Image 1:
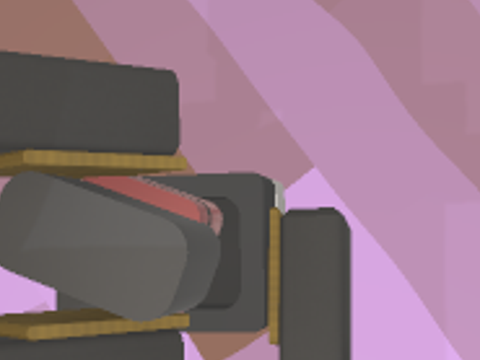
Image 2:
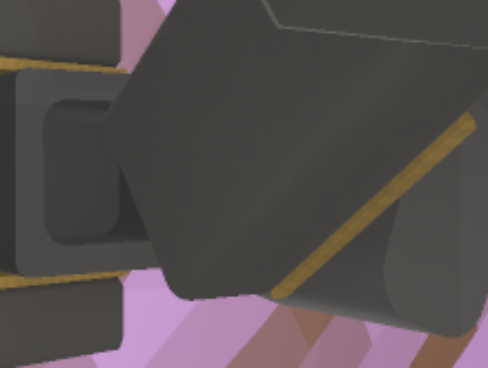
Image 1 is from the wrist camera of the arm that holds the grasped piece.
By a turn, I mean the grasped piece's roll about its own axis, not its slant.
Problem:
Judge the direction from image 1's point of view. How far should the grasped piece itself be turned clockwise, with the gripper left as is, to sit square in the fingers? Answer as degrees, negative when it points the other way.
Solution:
-21
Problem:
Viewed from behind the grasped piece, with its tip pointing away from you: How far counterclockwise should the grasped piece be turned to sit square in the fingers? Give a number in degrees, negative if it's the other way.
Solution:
21
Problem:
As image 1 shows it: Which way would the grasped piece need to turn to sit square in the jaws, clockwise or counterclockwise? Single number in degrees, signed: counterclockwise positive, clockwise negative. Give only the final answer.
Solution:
21
